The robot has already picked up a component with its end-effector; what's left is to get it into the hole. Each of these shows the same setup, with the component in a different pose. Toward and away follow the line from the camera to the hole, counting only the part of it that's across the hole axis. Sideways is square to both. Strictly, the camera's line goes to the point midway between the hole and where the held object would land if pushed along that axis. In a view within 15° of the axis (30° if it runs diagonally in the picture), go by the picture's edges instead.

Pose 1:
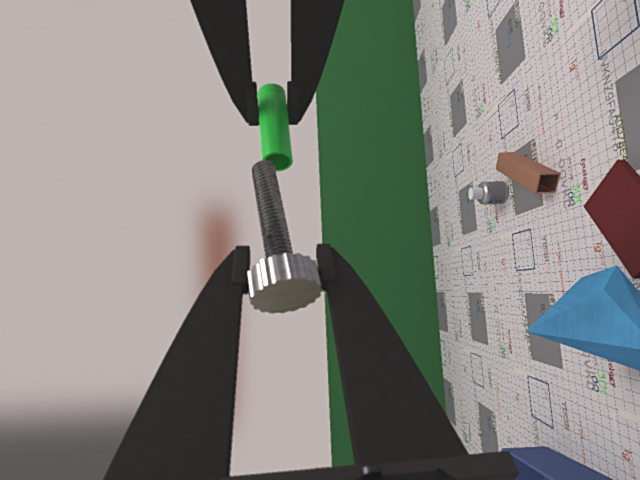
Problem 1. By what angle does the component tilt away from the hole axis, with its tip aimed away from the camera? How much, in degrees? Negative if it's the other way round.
+9
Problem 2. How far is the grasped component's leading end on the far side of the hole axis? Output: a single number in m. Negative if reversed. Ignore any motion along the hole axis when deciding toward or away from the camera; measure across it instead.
-0.006

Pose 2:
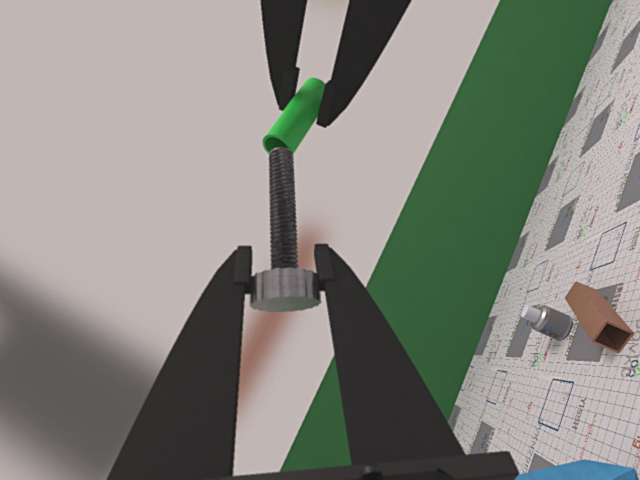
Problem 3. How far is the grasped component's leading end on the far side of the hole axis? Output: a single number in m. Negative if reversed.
-0.004

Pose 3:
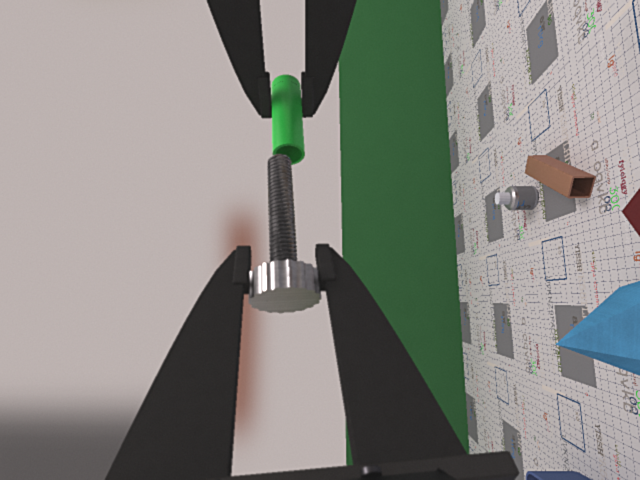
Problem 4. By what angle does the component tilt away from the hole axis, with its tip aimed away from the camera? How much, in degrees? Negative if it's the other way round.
+2
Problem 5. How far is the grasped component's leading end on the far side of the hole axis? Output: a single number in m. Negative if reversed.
-0.002

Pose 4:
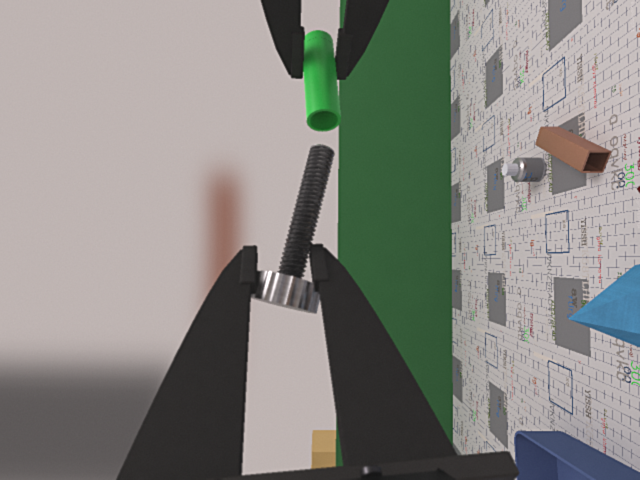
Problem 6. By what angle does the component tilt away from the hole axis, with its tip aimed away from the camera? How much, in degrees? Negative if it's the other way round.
-7
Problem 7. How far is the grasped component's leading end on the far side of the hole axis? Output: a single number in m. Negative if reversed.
+0.001

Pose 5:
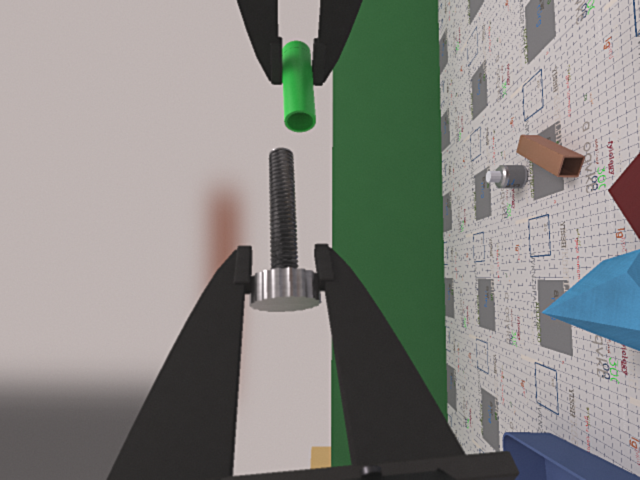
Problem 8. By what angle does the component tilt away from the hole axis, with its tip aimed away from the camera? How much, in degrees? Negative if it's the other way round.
-2
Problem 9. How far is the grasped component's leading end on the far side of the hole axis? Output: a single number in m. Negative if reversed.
-0.004

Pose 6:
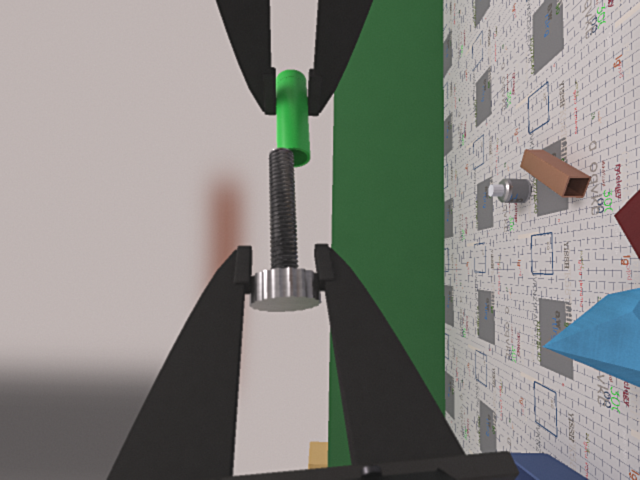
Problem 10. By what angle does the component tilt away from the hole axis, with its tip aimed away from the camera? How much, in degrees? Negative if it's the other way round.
-1
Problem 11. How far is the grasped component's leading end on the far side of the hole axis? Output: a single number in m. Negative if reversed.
-0.003

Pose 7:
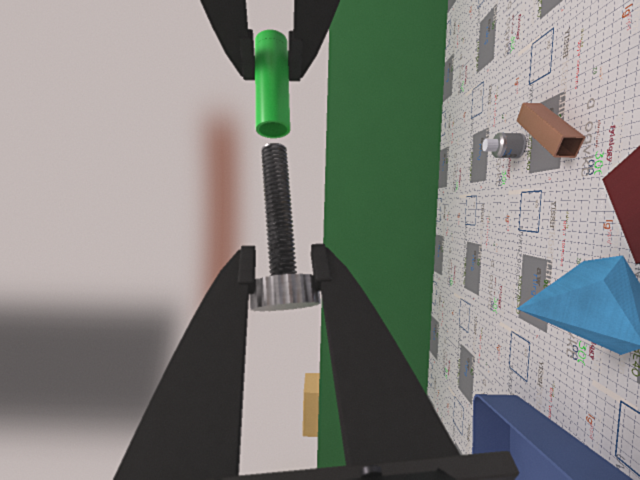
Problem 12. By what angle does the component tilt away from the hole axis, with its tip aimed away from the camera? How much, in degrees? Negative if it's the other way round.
+1
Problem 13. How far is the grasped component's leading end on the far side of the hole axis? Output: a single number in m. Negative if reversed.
-0.002
